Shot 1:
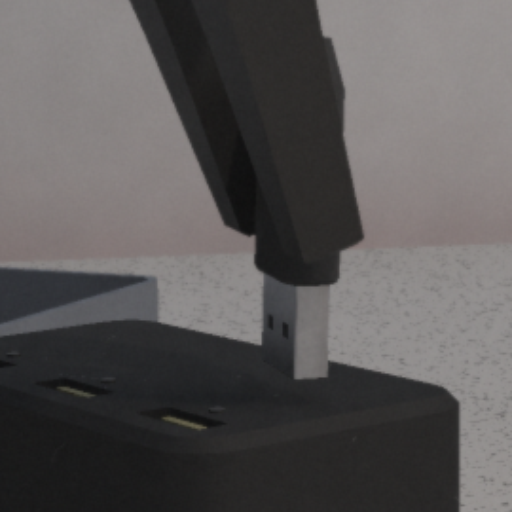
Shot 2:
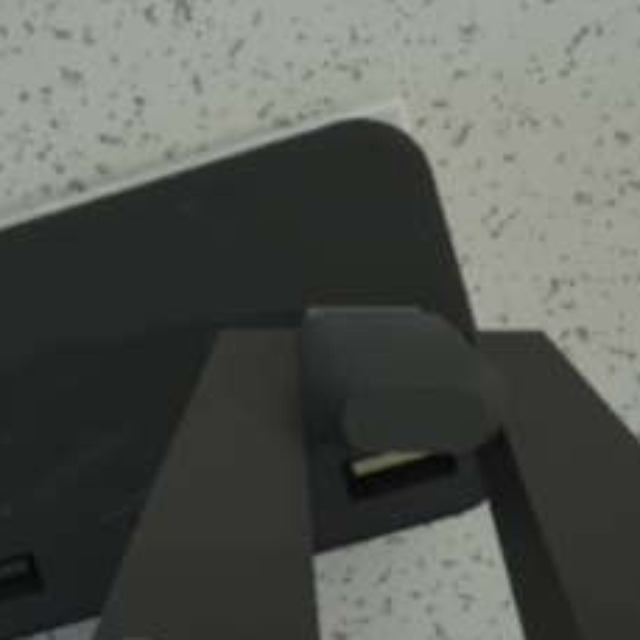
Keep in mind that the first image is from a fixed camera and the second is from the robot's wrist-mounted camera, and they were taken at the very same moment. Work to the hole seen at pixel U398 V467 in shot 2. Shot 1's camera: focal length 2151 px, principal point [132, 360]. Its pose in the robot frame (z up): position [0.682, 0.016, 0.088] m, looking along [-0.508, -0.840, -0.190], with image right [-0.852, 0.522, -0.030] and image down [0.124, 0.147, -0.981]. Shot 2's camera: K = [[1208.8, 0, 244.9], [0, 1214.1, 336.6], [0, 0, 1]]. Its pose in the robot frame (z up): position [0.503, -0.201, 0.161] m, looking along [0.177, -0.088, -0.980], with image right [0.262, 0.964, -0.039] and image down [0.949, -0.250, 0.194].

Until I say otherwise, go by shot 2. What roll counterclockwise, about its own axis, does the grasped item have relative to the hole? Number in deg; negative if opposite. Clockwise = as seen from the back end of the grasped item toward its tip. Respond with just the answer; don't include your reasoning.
-17
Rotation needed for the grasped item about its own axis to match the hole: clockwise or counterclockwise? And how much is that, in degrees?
17 degrees counterclockwise
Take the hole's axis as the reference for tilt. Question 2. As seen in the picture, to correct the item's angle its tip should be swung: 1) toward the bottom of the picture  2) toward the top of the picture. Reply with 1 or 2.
2
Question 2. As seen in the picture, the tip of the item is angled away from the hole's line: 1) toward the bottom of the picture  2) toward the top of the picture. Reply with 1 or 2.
1
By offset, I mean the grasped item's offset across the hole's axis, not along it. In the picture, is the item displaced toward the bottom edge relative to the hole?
No
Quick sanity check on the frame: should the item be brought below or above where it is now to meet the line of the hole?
Below
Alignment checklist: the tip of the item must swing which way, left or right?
right
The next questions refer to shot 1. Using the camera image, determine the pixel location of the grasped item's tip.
[293, 369]
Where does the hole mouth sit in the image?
[180, 418]
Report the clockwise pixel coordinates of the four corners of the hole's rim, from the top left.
[134, 413], [168, 407], [229, 423], [193, 430]
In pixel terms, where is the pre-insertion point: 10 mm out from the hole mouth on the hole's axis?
[178, 337]
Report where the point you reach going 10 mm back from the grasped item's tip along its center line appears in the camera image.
[295, 291]
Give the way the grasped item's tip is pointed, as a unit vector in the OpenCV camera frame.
[-0.01, 0.98, 0.22]
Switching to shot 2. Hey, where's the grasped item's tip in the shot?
[361, 328]
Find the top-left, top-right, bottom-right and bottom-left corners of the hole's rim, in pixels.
[337, 461], [447, 429], [459, 472], [350, 504]
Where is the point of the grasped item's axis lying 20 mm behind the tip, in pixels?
[382, 364]
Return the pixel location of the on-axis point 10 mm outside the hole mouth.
[406, 496]
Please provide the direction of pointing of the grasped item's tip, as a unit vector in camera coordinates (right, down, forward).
[0.00, -0.17, 0.99]
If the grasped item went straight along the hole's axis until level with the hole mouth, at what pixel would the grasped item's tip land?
[359, 321]
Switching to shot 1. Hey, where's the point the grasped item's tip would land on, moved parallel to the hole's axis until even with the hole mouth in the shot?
[294, 399]
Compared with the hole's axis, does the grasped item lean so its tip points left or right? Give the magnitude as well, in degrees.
2 degrees left
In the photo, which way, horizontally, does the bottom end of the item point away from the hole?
Left
